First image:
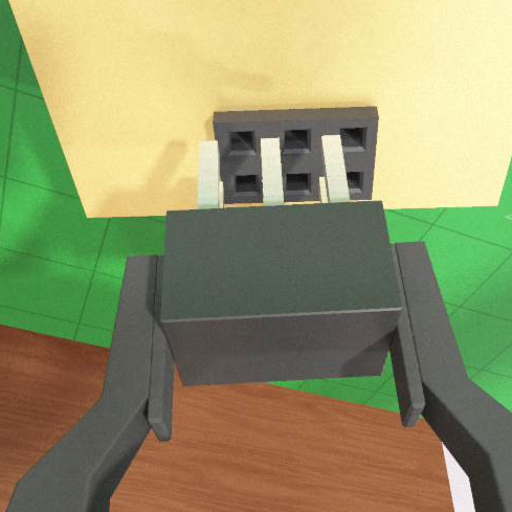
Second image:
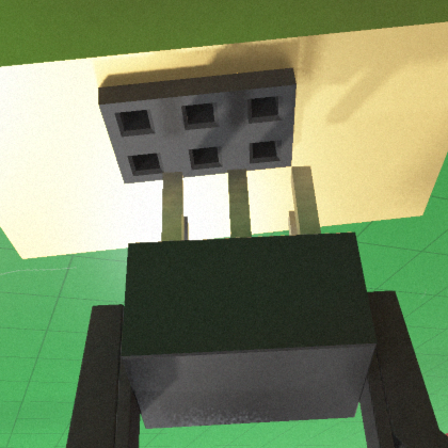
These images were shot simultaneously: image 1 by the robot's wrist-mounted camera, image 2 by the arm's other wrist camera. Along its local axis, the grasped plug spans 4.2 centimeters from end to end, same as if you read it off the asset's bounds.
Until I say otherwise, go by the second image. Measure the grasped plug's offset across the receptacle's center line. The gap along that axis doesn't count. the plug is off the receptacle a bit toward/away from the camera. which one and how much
away, 7.3 mm
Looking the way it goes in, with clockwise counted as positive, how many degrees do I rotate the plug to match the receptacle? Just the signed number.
-2
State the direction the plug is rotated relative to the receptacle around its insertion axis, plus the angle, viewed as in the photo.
clockwise, 2°
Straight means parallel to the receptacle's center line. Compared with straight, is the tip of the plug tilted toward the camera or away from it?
The tip is tilted 9° away from the camera.
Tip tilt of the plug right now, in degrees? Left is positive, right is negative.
-3°
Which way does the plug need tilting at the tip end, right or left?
Left
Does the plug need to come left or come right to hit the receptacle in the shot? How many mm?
Left, 5.3 mm
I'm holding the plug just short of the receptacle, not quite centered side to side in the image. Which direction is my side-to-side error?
Rightward.
